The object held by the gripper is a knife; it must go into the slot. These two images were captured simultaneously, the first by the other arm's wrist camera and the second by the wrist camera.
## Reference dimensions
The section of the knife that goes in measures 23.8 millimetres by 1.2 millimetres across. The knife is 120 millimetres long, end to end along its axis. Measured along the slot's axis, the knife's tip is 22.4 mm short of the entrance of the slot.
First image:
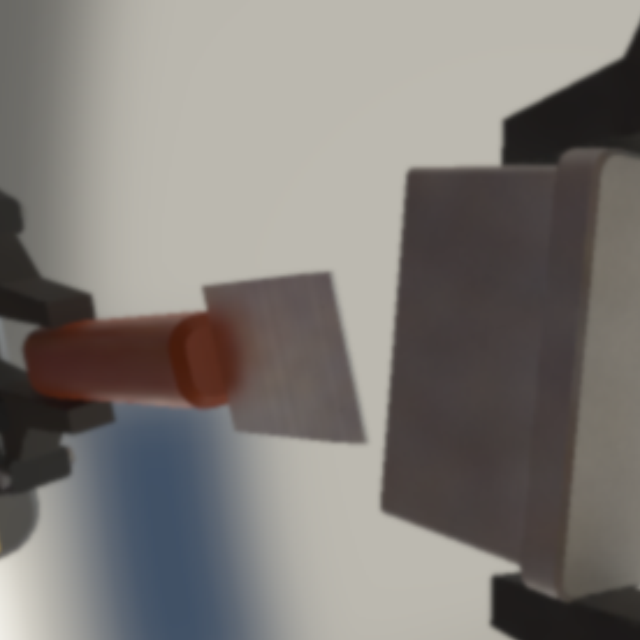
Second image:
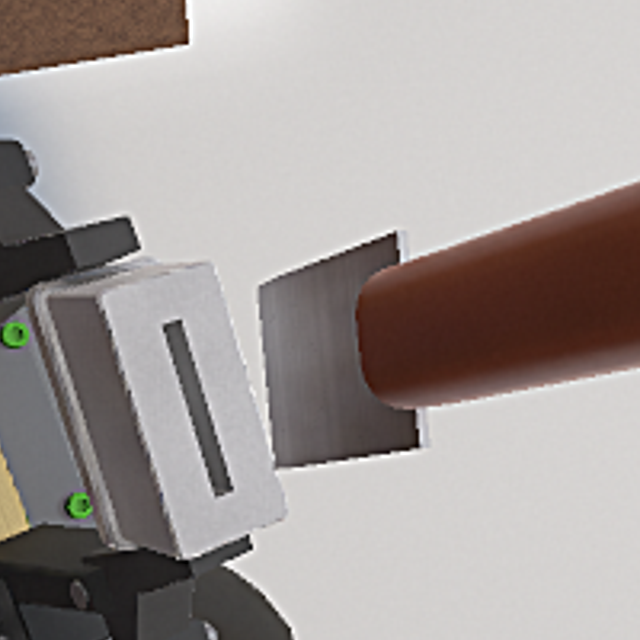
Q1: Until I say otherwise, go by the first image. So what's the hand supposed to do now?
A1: Tilt the knife's tail end 7 degrees up in the image and 4 degrees towards the camera, pivoting on its tip. Twist it 14 degrees counterclockwise, as seen from its tail end. Shift the knife 4.1 mm up in the image and 2.8 mm towards the camera. Then slide it straight in.
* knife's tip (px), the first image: (349, 358)
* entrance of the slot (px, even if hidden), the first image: (447, 343)
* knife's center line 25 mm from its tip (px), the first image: (262, 358)
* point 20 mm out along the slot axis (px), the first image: (349, 326)
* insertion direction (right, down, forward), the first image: [0.70, 0.12, -0.71]
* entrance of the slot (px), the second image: (198, 409)
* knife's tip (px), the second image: (267, 377)
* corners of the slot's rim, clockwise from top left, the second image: (161, 324), (181, 318), (234, 491), (215, 498)
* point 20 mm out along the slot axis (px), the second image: (254, 415)
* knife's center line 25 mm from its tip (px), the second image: (355, 353)
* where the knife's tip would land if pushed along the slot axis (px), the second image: (203, 373)
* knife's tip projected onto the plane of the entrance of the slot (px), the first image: (458, 382)
